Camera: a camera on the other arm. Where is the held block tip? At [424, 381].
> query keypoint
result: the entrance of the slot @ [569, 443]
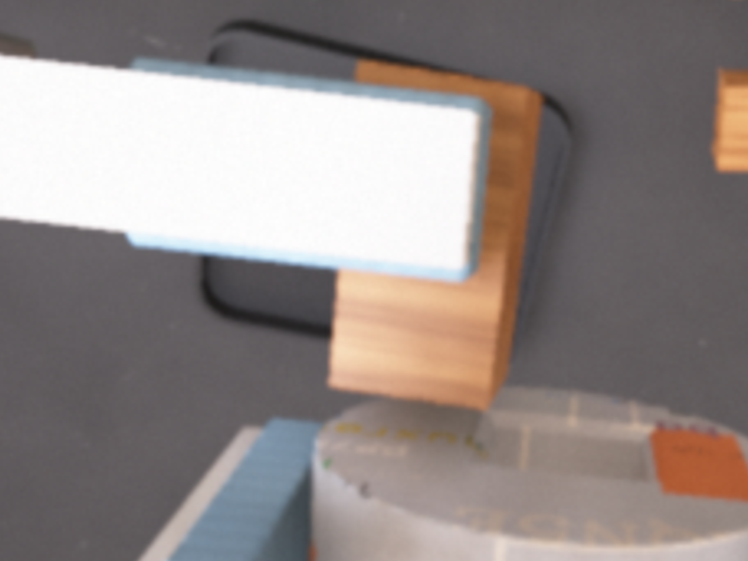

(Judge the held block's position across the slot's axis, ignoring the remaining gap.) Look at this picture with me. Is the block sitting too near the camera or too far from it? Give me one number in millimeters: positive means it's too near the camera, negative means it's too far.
-2 mm

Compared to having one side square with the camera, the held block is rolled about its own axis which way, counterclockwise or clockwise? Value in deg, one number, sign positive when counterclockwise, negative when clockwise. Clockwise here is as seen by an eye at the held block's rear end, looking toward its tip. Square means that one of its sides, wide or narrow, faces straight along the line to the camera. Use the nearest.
-10

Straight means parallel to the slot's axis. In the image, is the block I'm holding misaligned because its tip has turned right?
No

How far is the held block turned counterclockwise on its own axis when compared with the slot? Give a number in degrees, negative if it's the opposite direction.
-3
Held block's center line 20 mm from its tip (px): [445, 186]
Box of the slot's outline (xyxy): [482, 413, 651, 476]
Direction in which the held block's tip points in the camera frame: [-0.15, 0.96, 0.24]
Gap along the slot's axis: 5 mm
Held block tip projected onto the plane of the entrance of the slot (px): [421, 426]
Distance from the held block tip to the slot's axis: 16 mm
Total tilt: 3°
